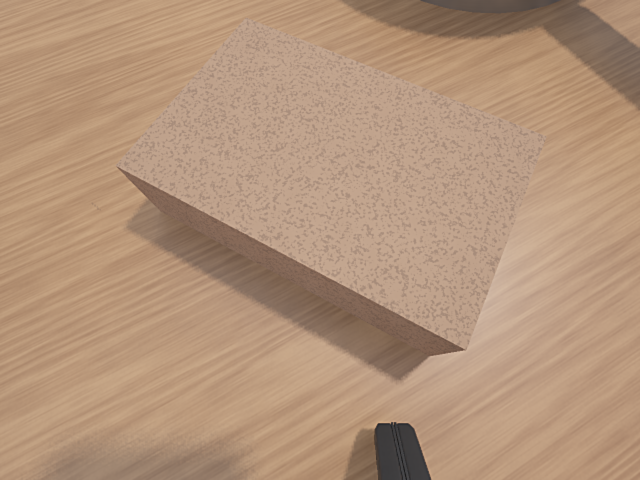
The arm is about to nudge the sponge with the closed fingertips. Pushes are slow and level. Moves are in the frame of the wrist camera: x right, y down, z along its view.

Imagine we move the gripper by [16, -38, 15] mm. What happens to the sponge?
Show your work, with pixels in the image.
The push goes from [392, 427] to [435, 274].
In the image, it goes mostly up.
The center of mass is at [332, 177]. Projected to the push's height, it's at [332, 186].
The push's line passes right of the center of mass.
Pushing up, right of the center of mass, turns it counterclockwise.
Answer: It slides, and turns counterclockwise by about 15° (seen from above).
